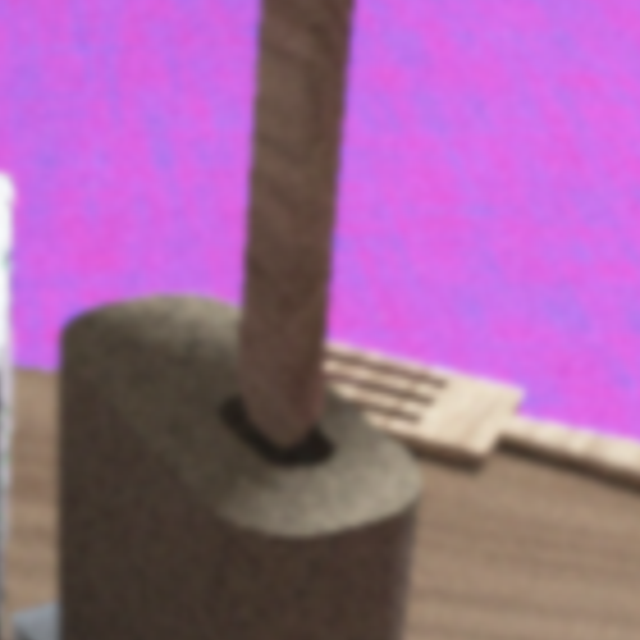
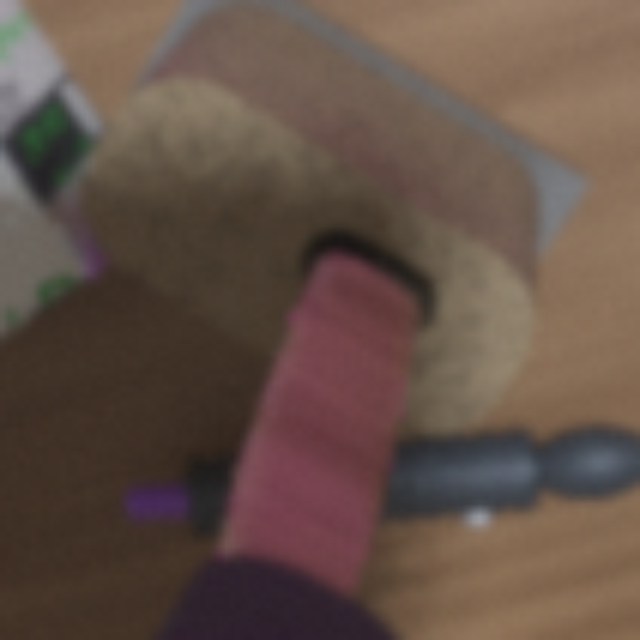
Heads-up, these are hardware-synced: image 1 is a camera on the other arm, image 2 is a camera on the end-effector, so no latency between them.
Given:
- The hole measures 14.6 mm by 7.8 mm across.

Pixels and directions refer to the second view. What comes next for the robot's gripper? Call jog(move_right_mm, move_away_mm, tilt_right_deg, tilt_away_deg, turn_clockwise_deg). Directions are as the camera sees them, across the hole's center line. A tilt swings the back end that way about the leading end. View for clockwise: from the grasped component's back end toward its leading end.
jog(0.0, 0.0, 0, 0, 0)
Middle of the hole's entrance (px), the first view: (275, 429)
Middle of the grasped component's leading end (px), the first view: (276, 428)
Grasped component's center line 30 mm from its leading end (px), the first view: (296, 133)
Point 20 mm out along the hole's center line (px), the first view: (289, 237)
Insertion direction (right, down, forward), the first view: [-0.09, 0.82, 0.56]
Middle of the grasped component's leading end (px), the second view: (368, 284)
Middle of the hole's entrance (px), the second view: (369, 283)
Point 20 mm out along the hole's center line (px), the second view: (347, 357)
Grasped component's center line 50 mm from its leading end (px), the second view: (306, 500)
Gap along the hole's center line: 0.2 mm
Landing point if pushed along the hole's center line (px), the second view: (369, 283)
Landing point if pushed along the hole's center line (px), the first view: (275, 429)
